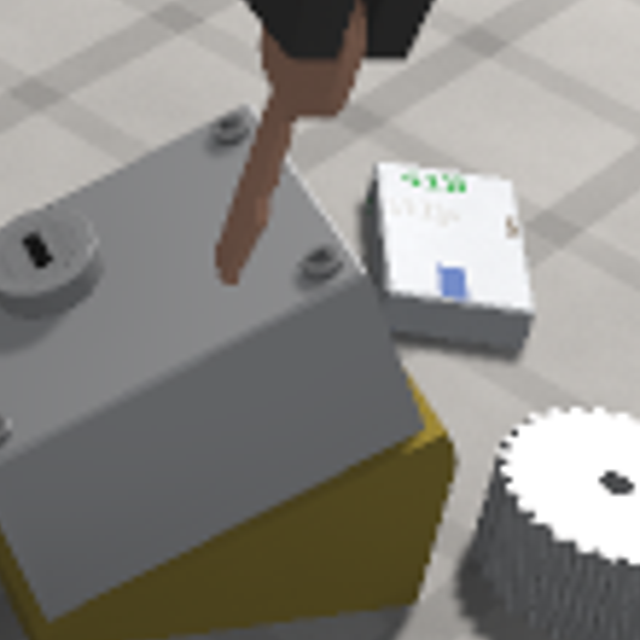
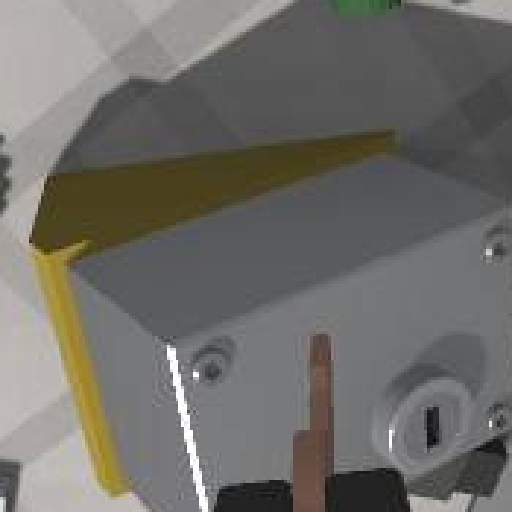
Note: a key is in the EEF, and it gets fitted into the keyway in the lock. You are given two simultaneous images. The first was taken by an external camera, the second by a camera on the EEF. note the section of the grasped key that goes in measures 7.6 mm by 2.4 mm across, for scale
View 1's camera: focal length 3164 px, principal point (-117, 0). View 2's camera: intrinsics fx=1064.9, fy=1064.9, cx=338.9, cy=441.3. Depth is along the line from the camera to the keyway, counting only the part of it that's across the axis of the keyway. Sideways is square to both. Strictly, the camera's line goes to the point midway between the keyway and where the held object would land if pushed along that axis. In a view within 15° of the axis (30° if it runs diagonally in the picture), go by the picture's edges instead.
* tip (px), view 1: (227, 279)
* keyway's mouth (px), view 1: (37, 250)
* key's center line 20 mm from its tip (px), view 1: (264, 173)
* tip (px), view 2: (320, 340)
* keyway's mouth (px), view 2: (432, 426)
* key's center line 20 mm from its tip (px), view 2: (320, 415)
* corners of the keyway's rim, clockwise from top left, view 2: (425, 410), (438, 403), (440, 442), (427, 448)
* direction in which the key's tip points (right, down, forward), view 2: [-0.01, -0.58, 0.81]
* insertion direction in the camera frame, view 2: [-0.57, -0.43, 0.70]
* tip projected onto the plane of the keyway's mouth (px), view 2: (307, 332)
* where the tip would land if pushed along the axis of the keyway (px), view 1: (233, 294)

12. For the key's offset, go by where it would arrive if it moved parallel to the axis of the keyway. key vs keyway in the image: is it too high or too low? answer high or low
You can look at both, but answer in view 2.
high

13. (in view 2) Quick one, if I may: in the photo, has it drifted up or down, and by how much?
Up, 1.7 mm

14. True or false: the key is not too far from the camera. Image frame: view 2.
True

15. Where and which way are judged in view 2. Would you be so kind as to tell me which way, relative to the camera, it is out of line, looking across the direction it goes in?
Toward the camera

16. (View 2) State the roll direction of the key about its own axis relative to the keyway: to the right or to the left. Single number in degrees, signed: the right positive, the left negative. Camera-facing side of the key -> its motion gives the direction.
-2

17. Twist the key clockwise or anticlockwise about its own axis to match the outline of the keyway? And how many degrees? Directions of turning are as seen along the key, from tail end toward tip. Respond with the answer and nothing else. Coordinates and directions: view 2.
2 degrees clockwise

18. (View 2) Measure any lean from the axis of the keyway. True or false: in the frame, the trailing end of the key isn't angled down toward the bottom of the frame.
False

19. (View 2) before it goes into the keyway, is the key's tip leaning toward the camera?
no

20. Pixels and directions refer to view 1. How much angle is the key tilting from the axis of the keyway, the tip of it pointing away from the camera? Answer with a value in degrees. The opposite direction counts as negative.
-4

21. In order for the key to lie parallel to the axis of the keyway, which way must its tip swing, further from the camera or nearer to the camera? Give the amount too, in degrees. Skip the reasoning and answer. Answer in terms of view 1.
4 degrees further

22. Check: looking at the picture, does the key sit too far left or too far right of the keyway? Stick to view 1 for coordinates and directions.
Too far right

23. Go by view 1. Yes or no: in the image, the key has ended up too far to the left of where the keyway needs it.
No
